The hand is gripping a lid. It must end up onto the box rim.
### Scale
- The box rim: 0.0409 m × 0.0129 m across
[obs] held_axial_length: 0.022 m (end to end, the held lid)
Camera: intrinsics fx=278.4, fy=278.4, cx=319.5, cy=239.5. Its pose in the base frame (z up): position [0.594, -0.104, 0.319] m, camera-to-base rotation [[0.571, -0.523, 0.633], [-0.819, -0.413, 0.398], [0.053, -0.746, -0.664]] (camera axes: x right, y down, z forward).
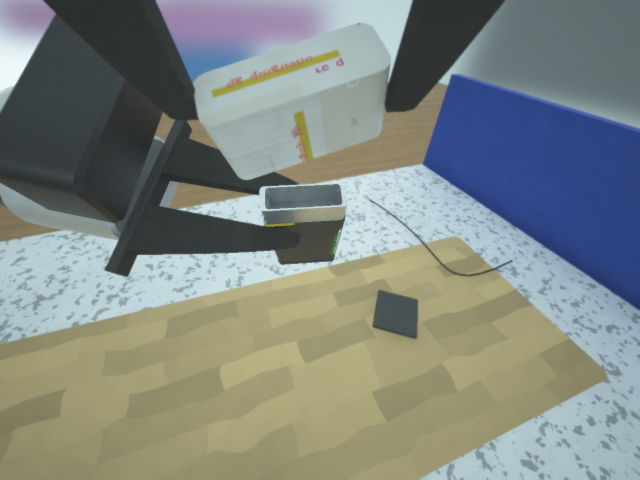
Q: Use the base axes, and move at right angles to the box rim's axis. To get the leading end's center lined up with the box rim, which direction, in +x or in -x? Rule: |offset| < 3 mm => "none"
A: +x

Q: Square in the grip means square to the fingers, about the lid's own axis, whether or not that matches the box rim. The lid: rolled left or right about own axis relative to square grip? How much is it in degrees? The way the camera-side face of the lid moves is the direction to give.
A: 13° right

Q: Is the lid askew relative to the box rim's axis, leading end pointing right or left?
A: Right

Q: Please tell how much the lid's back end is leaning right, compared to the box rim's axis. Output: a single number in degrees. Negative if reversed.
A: -8

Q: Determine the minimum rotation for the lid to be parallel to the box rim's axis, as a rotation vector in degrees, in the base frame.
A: [6, 4, 4]

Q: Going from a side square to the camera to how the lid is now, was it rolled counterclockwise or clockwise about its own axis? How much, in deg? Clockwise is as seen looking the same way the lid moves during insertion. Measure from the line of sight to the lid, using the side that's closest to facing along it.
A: 6° counterclockwise

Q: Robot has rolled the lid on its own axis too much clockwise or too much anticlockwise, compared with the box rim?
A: anticlockwise

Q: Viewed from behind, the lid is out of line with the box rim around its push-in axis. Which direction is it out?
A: Counterclockwise

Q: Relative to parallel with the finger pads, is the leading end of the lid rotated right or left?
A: Right

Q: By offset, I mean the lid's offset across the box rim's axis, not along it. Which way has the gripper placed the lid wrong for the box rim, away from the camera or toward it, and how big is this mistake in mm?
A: Toward the camera, 6.4 mm.

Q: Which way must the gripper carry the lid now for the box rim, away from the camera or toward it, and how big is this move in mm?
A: Away from the camera, 6.4 mm.

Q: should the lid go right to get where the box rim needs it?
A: no

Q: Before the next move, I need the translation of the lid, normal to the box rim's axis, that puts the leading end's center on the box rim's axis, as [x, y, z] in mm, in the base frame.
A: [3.6, 4.5, 3.0]

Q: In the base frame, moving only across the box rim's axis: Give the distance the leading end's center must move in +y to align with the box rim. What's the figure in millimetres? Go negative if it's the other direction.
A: +4.5

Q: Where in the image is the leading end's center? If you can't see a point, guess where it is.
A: [304, 137]

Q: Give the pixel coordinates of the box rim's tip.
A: [303, 196]

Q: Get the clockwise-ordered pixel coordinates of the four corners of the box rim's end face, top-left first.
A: [259, 186], [345, 182], [348, 206], [259, 211]

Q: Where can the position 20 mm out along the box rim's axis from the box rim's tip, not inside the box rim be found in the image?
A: [302, 172]

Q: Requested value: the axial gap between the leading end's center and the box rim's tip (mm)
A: 47.9
